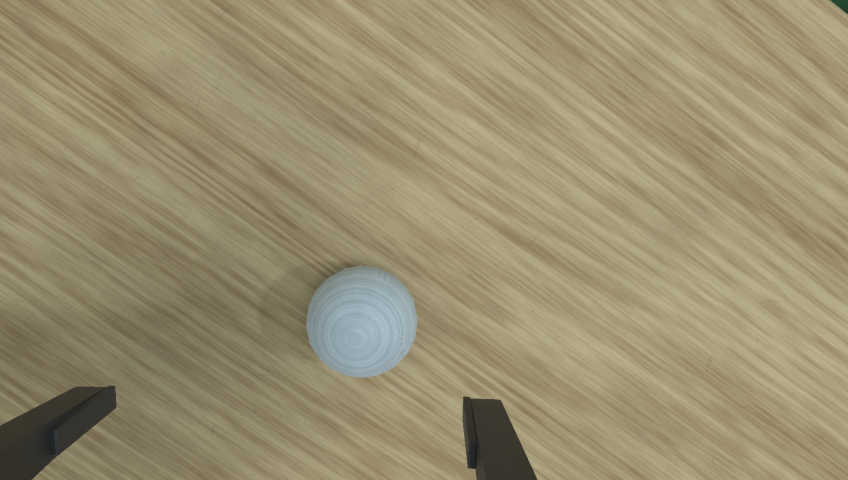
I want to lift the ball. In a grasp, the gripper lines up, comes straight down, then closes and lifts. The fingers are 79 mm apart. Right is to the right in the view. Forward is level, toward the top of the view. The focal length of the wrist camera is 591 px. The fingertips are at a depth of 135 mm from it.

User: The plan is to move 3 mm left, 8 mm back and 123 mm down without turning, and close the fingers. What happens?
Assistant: It's held firmly, and lifts cleanly.
